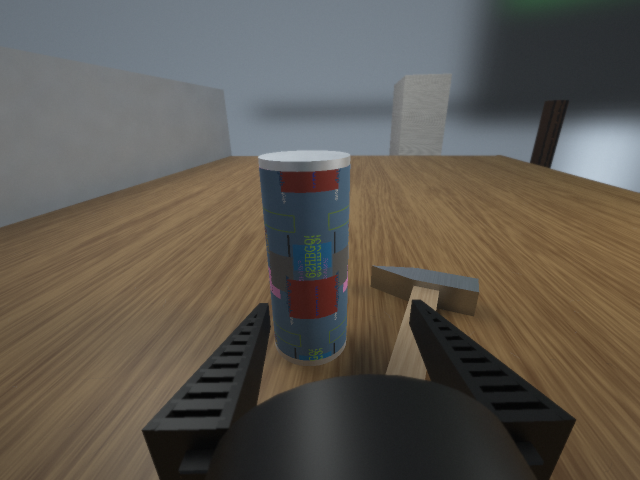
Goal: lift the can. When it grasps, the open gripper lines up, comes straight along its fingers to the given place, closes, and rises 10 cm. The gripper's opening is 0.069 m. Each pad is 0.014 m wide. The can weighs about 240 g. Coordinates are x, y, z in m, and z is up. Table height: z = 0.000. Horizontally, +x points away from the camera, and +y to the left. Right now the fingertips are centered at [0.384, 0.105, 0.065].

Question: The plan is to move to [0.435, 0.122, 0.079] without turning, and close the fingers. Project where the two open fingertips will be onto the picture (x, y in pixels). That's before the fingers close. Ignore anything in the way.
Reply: [253, 247] and [362, 244]

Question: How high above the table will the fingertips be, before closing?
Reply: 0.079 m

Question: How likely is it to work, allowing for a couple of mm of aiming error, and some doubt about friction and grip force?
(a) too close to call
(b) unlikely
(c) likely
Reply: c

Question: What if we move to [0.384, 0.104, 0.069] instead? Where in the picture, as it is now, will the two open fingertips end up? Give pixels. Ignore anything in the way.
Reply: [270, 308] and [412, 305]

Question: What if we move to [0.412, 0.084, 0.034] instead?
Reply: [314, 327] and [426, 325]
